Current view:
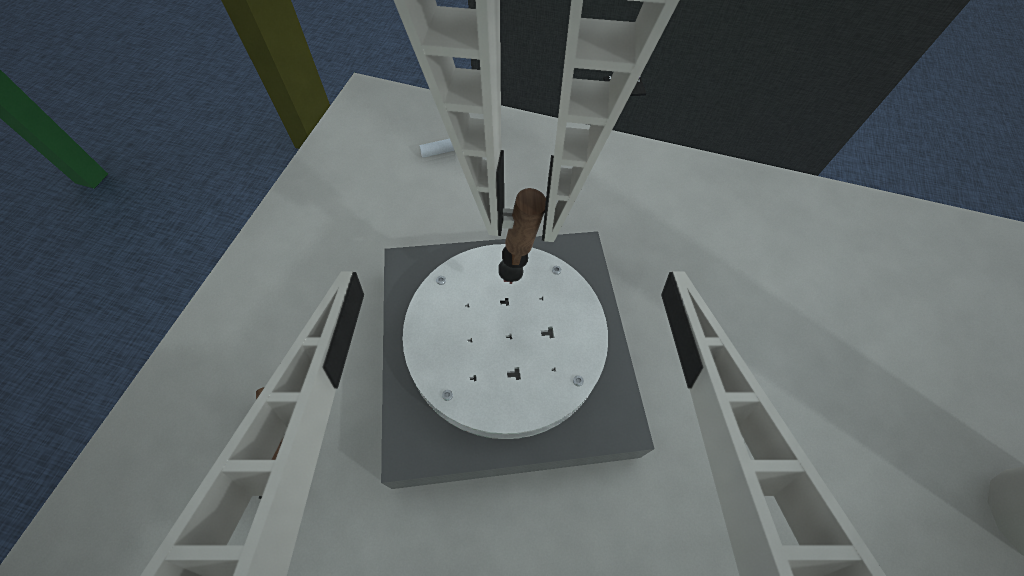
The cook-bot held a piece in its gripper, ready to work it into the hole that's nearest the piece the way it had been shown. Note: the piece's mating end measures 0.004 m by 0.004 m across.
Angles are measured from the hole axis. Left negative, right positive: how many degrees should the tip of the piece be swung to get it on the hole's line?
6°
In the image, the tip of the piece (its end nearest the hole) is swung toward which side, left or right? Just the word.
left
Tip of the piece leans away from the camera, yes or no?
Yes
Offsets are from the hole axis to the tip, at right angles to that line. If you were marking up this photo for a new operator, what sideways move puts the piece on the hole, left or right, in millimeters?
Left, 1.2 mm
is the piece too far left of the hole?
no
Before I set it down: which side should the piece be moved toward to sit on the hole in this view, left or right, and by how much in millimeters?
Left, 1.2 millimeters
